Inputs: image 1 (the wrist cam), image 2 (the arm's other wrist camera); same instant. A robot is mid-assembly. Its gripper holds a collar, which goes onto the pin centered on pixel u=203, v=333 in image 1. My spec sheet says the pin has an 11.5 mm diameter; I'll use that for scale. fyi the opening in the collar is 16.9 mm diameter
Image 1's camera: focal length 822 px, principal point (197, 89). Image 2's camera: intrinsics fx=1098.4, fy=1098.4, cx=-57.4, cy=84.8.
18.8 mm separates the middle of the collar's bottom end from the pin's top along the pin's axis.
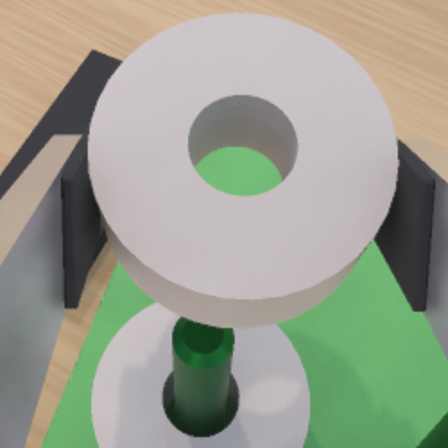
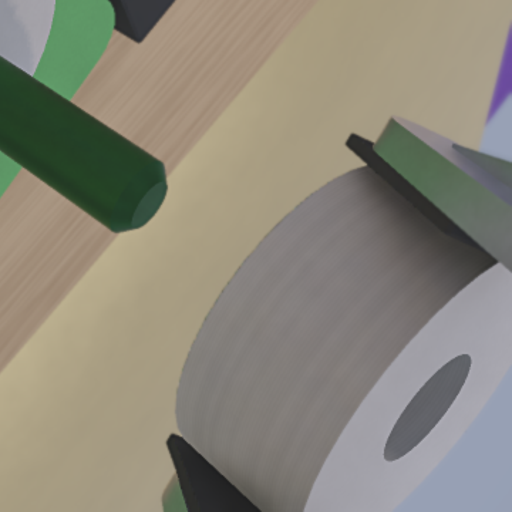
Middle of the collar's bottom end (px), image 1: (236, 190)
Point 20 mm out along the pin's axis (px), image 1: (205, 288)
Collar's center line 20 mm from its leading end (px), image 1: (242, 145)
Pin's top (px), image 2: (149, 205)
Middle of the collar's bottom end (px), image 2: (297, 309)
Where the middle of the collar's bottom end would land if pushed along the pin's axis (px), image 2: (186, 233)
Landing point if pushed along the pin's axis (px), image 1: (231, 239)

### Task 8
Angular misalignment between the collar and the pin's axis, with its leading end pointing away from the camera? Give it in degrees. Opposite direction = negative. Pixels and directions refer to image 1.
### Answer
9

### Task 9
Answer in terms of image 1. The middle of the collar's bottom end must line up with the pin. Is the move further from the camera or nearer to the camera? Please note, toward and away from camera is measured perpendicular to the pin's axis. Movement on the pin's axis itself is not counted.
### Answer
Nearer

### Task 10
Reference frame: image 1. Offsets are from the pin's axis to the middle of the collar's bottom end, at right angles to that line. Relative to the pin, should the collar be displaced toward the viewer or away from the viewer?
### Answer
Toward the viewer

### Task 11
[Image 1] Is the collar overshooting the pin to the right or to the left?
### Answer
right

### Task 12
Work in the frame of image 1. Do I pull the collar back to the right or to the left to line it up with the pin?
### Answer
left

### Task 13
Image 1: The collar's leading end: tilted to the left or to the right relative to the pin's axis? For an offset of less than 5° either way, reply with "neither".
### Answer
neither
